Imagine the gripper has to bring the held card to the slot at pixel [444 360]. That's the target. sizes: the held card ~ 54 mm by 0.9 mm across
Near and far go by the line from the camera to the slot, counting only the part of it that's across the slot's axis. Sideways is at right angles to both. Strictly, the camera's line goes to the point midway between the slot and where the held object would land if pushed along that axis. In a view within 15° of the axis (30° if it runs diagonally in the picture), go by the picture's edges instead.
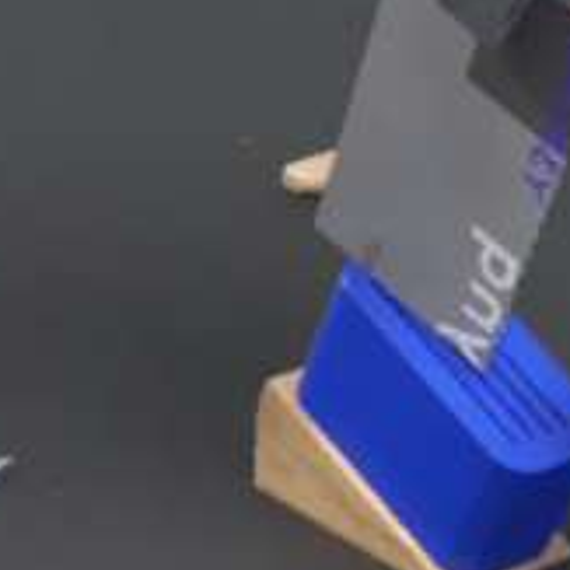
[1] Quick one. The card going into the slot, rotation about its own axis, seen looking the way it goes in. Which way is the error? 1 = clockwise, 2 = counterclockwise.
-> 2

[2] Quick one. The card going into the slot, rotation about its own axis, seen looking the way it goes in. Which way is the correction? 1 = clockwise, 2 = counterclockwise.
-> 1

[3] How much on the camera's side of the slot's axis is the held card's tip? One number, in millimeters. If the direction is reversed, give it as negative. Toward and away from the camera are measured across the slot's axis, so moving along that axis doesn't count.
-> -7

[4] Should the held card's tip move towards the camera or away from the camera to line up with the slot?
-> towards

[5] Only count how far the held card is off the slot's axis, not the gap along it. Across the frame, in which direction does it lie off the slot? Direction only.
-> left

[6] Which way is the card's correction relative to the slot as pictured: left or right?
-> Right

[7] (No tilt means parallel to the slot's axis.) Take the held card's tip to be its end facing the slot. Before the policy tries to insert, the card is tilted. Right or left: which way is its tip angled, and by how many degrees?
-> Right, 3 degrees

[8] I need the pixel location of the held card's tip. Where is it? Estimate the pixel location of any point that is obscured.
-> [398, 296]

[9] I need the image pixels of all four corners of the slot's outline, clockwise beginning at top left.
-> [372, 282], [376, 280], [518, 440], [513, 442]

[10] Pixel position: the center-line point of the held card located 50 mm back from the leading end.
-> [462, 110]

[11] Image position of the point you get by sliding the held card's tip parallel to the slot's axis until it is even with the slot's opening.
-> [390, 314]

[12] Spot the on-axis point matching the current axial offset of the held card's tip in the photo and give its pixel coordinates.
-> [452, 342]
